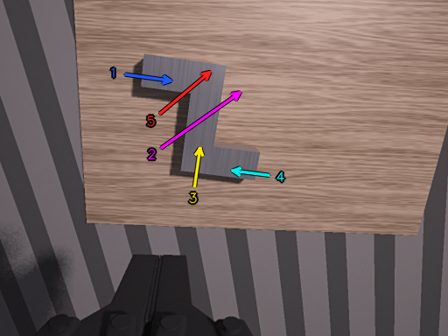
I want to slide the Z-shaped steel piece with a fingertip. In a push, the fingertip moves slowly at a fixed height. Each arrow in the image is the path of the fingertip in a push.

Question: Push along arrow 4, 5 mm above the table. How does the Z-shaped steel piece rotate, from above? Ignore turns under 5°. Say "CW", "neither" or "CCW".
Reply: CW
